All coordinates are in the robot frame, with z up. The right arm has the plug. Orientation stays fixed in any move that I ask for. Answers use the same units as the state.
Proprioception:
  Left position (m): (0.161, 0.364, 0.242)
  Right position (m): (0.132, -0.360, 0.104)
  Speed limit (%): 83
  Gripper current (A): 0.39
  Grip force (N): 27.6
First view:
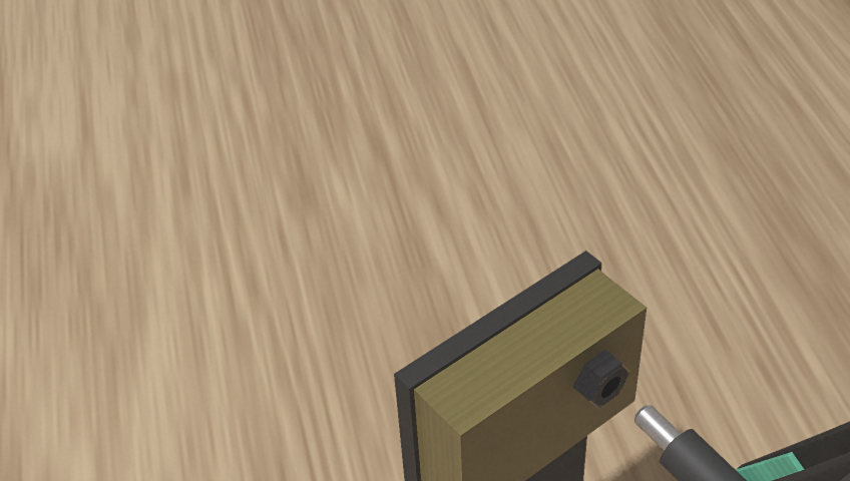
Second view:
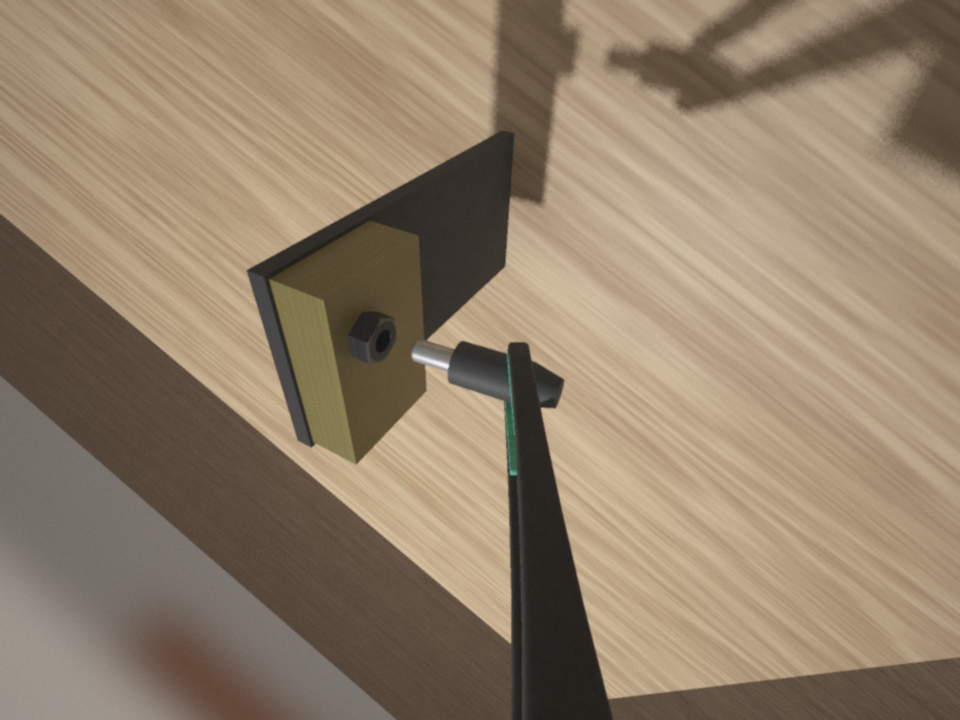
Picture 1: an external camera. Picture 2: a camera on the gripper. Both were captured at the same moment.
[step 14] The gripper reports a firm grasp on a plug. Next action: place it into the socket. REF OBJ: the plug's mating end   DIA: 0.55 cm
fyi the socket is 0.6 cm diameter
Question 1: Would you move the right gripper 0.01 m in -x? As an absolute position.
(0.122, -0.360, 0.104)
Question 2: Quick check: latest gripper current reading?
0.39 A
